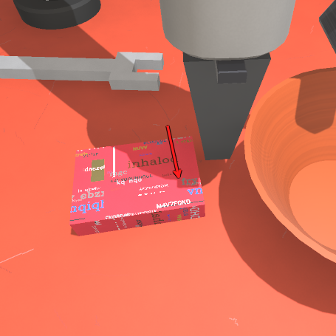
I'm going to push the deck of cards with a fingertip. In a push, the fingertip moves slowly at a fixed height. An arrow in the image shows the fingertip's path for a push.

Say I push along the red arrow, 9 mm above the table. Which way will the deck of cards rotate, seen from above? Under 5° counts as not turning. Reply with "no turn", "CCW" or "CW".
CW
